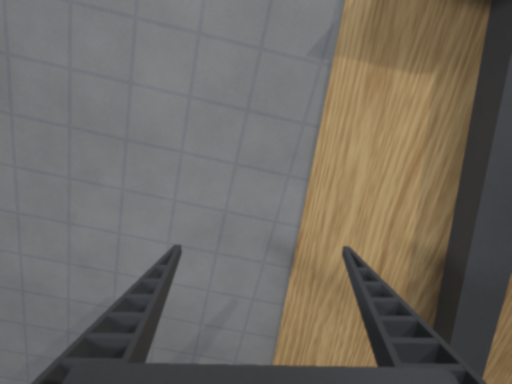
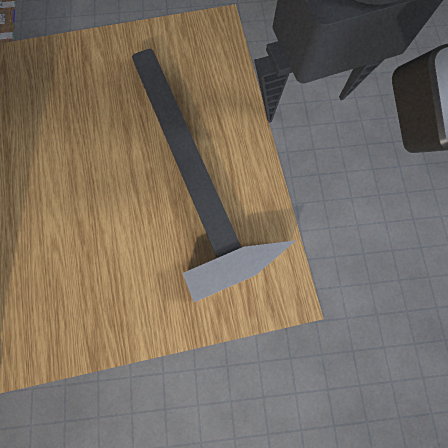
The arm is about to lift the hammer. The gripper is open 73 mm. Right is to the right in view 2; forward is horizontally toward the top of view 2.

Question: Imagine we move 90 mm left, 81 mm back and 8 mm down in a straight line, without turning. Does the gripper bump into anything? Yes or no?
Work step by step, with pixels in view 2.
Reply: Path of the gripper's tip: [305, 109] to [212, 190]
Height above the table: 47 mm to 39 mm
Nothing is in the way.
Answer: No
